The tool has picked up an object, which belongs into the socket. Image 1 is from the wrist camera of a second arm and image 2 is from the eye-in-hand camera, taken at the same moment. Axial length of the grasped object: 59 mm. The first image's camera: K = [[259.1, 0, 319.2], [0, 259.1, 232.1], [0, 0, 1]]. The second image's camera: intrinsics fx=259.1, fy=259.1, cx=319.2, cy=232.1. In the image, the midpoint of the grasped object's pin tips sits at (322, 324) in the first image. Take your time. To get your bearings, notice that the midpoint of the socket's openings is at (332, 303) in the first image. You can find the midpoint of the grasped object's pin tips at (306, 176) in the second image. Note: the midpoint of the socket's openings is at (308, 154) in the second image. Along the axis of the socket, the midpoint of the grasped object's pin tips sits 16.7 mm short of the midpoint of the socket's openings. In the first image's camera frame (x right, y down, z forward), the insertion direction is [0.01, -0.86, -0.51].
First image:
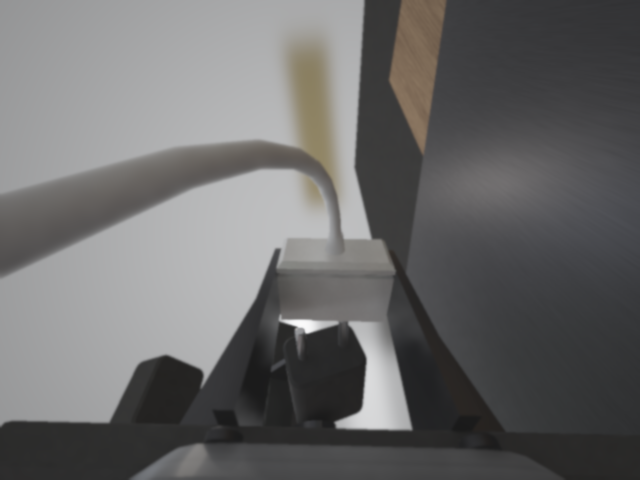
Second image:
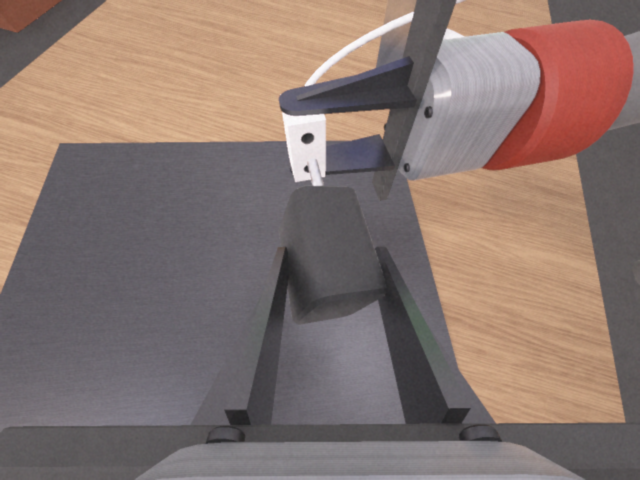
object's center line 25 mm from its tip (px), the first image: (324, 360)
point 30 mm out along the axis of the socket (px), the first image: (329, 353)
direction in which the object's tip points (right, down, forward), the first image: [-0.04, -0.85, -0.52]
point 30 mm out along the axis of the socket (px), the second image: (322, 203)
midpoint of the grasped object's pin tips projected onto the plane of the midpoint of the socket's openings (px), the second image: (299, 150)
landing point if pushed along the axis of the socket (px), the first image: (323, 294)
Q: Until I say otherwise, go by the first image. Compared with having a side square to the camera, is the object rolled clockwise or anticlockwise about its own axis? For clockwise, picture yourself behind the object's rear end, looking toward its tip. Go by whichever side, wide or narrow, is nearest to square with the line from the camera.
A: clockwise
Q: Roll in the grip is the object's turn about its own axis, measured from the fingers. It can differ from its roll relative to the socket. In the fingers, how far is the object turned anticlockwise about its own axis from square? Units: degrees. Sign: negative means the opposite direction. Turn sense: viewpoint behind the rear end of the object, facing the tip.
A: -18.0
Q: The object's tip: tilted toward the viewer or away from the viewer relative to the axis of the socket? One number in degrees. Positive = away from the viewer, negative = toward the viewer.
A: -1.0
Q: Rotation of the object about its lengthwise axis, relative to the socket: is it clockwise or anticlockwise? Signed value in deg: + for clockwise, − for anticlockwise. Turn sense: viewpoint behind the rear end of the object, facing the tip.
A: 18.1
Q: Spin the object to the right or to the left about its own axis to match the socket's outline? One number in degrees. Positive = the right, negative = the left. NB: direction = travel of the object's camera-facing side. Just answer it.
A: -18.1
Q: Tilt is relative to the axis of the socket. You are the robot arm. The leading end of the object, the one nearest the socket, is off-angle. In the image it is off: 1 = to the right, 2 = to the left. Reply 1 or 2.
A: 2
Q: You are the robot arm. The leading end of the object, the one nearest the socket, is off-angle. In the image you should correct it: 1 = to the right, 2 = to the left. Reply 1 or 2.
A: 1
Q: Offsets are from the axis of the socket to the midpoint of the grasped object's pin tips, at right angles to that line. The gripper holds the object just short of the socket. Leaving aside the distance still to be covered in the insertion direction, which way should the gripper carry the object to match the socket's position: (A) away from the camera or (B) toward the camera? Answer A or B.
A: B
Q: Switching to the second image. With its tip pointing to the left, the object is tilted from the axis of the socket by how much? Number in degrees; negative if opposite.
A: -1.3
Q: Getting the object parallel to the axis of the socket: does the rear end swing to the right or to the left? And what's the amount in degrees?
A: right, 1.3°
